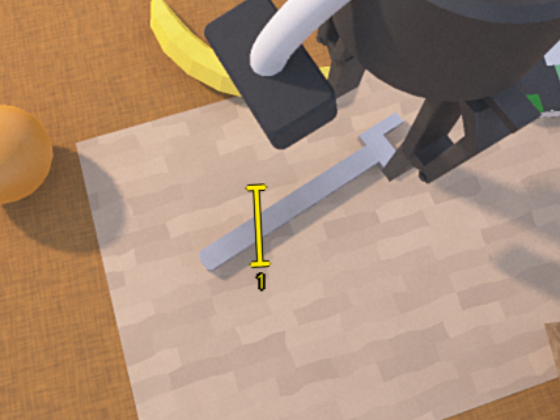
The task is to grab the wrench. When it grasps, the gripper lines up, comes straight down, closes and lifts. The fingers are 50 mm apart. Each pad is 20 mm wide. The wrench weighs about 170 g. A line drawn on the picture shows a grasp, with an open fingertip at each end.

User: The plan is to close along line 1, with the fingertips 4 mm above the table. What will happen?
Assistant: It's held firmly, and lifts cleanly.
